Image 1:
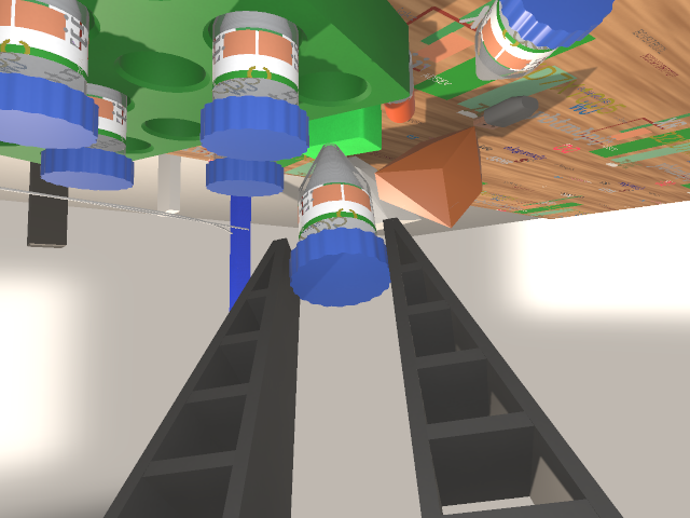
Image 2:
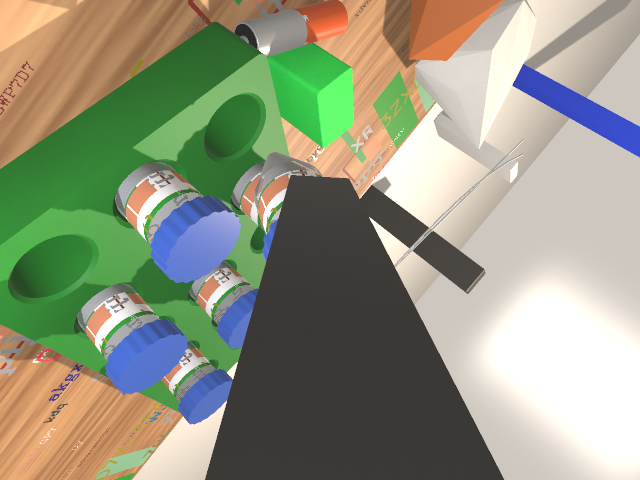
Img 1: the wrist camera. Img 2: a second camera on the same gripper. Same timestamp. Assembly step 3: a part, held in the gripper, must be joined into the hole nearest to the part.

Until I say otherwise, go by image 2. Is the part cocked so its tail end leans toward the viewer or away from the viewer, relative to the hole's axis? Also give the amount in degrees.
27 degrees toward
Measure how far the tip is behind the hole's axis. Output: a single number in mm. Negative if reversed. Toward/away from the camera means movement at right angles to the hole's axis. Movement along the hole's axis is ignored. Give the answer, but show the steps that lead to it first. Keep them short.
Image 2: tip at (274, 159), hole at (236, 129)
Image 1: tip at (330, 149), hole at (330, 90)
Let g be the gap along the axis, d the offset away from image 2's camera, and s the offset downward in image 2
s ≈ -0.1 mm
In image 2 it looks 16.6 mm out along the axis: 0.79 g + 0.61 d = 16.6
In image 1 it looks -0.1 mm across the axis (right is positive): -0.59 d - 0.81 s = -0.1
Solving: g = 20.8 mm, d = 0.3 mm
Answer: +0.3
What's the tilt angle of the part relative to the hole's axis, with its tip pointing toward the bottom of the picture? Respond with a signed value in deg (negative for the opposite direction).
-14
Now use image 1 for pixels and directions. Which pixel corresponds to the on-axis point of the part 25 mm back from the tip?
(334, 204)
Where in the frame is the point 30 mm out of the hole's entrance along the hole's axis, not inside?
(330, 175)
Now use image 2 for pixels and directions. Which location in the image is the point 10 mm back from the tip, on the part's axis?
(281, 174)
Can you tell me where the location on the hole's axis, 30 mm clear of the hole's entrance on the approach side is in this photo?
(291, 173)
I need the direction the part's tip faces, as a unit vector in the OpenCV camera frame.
[-0.31, -0.62, 0.72]
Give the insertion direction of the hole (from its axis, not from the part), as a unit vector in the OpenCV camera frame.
[-0.70, -0.60, 0.39]
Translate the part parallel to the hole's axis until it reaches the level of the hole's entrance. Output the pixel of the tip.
(236, 129)
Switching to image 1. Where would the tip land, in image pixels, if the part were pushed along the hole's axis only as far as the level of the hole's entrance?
(329, 90)
